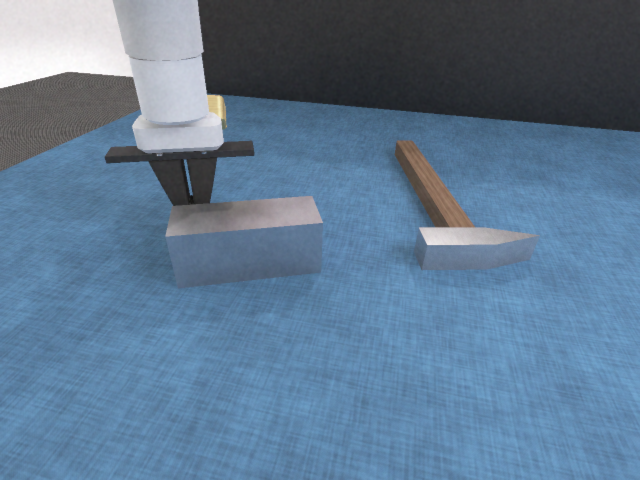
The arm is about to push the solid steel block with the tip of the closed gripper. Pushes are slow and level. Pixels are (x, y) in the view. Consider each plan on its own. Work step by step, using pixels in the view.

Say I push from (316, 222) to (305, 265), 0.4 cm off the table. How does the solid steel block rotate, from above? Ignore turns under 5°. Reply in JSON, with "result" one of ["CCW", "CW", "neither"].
Center of mass: (248, 239)
Looking along the push, its line passes 4.9 cm left of the center of mass.
Pushing on the left turns it clockwise.
Answer: {"result": "CW"}

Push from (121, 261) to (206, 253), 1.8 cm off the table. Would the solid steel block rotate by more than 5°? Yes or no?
Center of mass: (248, 239)
Looking along the push, its line passes 0.4 cm right of the center of mass.
That leaves almost no lever to turn it.
Answer: No

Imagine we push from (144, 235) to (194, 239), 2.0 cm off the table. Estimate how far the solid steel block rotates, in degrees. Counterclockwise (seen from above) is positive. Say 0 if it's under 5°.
Center of mass: (248, 239)
Looking along the push, its line passes 0.1 cm left of the center of mass.
That leaves almost no lever to turn it.
Answer: 0

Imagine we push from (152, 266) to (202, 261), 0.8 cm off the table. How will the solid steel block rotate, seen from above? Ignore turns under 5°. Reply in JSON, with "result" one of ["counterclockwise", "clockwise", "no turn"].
Center of mass: (248, 239)
The line of the push goes through the center of mass.
That leaves almost no lever to turn it.
Answer: {"result": "no turn"}

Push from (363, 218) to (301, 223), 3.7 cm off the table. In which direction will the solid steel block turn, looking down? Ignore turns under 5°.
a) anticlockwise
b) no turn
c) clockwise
Center of mass: (248, 239)
Looking along the push, its line passes 0.1 cm left of the center of mass.
That leaves almost no lever to turn it.
Answer: b

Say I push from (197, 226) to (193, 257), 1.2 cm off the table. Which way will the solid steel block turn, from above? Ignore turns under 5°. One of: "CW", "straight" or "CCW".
Center of mass: (248, 239)
Looking along the push, its line passes 4.6 cm right of the center of mass.
Pushing on the right turns it counterclockwise.
Answer: CCW

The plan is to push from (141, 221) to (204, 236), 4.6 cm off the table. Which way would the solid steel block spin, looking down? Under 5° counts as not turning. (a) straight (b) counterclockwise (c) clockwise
Center of mass: (248, 239)
Looking along the push, its line passes 3.4 cm right of the center of mass.
Pushing on the right turns it counterclockwise.
Answer: b

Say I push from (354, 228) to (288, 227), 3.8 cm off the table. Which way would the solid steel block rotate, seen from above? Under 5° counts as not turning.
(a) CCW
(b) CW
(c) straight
Center of mass: (248, 239)
The line of the push goes through the center of mass.
That leaves almost no lever to turn it.
Answer: c
